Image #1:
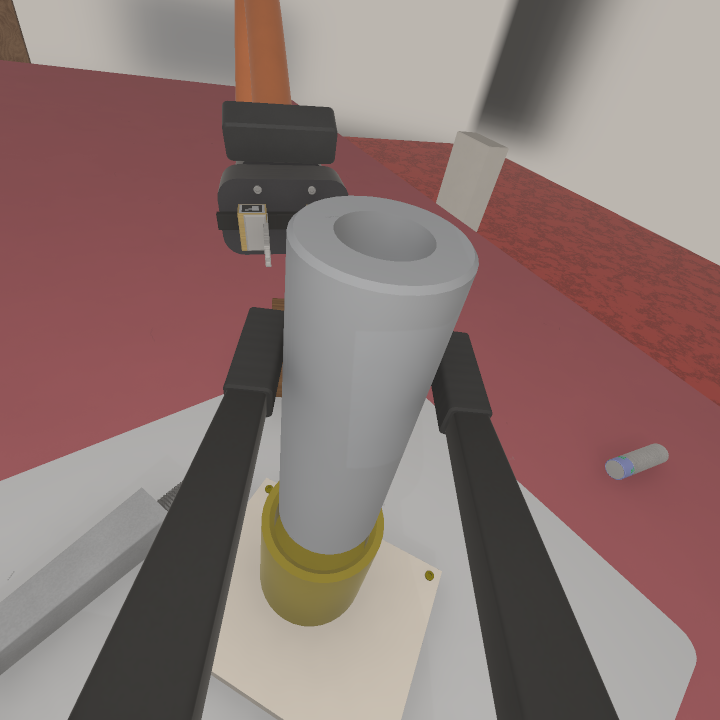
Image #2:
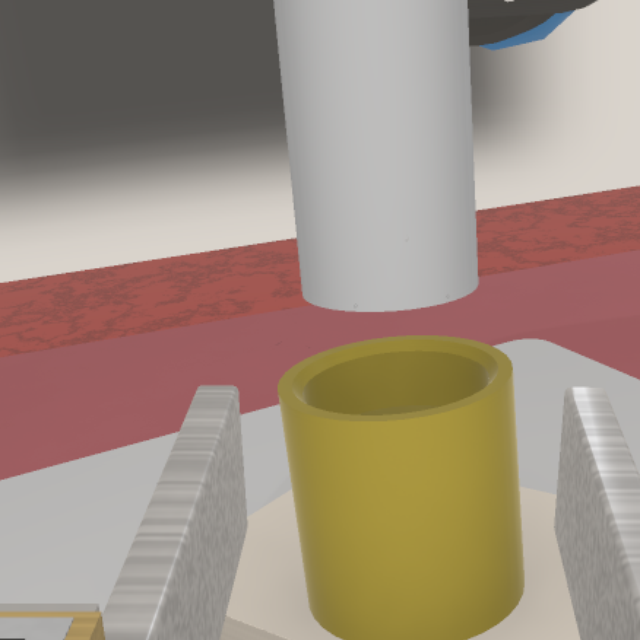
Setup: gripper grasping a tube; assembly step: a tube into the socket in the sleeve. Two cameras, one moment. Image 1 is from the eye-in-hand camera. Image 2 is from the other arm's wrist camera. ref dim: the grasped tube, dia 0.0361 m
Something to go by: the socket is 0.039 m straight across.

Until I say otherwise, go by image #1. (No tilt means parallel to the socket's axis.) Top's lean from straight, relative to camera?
2° toward the camera.

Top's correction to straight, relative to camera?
2° away from the camera.

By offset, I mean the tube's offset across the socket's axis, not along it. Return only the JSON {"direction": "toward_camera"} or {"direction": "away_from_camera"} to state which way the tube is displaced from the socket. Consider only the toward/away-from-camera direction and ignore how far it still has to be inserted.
{"direction": "toward_camera"}

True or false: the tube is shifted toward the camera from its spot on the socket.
True
